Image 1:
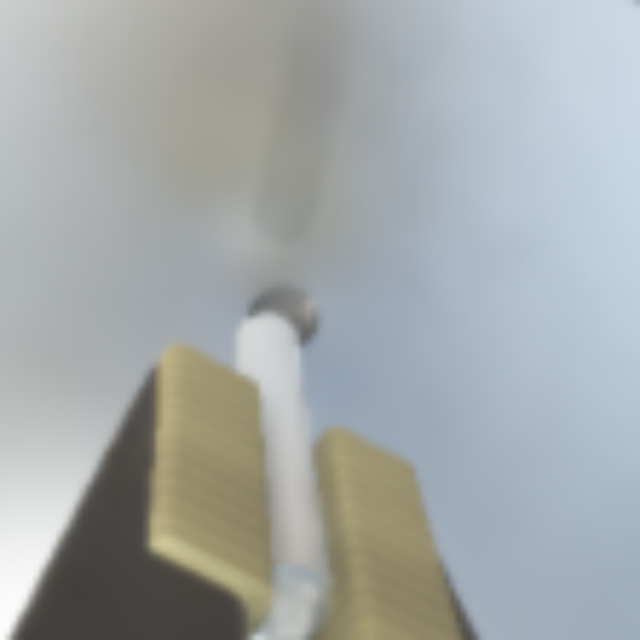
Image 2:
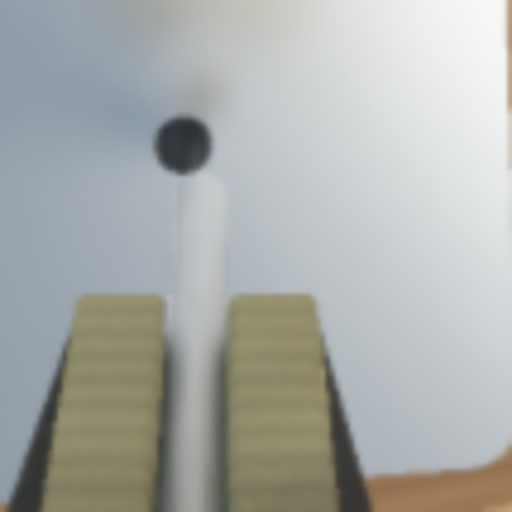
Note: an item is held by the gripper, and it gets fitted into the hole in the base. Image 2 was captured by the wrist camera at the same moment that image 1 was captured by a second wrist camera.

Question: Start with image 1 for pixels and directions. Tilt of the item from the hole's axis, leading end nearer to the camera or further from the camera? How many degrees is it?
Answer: 0°
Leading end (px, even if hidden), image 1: (266, 342)
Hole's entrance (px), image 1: (283, 319)
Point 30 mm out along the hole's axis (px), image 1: (296, 431)
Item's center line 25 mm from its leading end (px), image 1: (274, 443)
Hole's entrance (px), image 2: (183, 145)
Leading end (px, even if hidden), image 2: (201, 195)
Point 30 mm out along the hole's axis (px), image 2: (173, 316)
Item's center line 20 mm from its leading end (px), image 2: (197, 317)
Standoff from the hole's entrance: 10.2 mm
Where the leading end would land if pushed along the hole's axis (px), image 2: (202, 145)
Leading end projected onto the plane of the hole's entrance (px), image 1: (263, 309)
